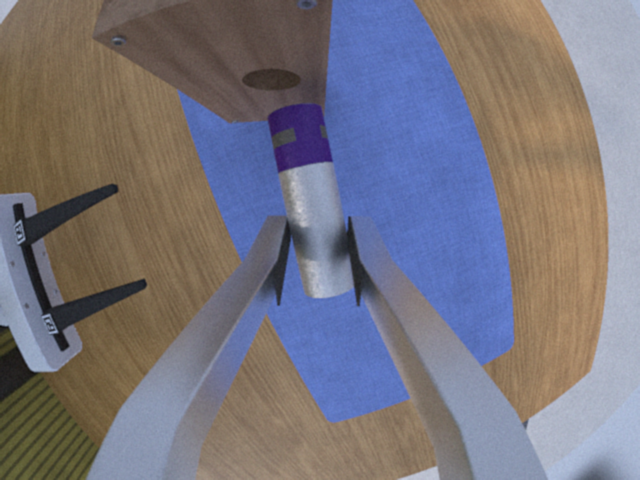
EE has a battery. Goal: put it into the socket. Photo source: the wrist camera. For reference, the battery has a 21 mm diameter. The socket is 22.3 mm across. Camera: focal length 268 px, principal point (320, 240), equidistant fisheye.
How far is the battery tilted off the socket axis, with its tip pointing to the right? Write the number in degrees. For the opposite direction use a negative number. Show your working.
Tip at (294, 112)
50 mm back along its center line: (320, 239)
If it were straight, that would be at (293, 241)
The difference has a component of 25.9 px to the right
At about 2.59 px/mm, that's 25.9 / 2.59 = 10.0 mm
Its rear end leans asin(10.0 / 50) = 12° that way, so its tip points to the left
Answer: -12
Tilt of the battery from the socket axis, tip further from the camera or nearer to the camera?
further
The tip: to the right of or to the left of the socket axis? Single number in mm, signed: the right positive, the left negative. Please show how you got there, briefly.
Tip at (294, 112), socket at (271, 80)
Gap along the axis ≈ 12.3 mm
Pushed straight in, it lands at (295, 83)
Its miss has a component of 23.8 px to the right
Scale that way ≈ 2.62 px/mm
Offset = 23.8 / 2.62 = 9.1 mm
Answer: 9.1
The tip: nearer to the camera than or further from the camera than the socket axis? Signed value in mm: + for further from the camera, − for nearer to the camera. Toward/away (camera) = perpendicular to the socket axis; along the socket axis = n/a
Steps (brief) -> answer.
Tip at (294, 112), socket at (271, 80)
Gap along the axis ≈ 12.3 mm
Pushed straight in, it lands at (295, 83)
Its miss has a component of 2.6 px further from the camera
Scale that way ≈ 0.95 px/mm
Offset = 2.6 / 0.95 = 2.7 mm
Answer: 2.7
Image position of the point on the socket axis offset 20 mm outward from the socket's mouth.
(269, 130)
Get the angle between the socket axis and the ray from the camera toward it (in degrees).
67 degrees
